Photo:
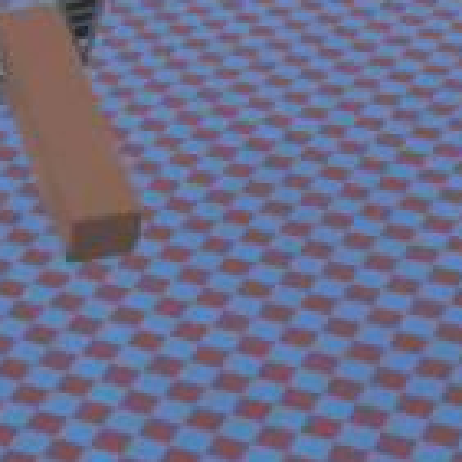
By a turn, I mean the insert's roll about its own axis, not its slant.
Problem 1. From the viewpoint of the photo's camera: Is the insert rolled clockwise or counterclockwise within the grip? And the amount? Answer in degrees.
clockwise, 7°
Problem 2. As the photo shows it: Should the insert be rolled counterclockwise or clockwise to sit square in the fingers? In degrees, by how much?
counterclockwise, 7°
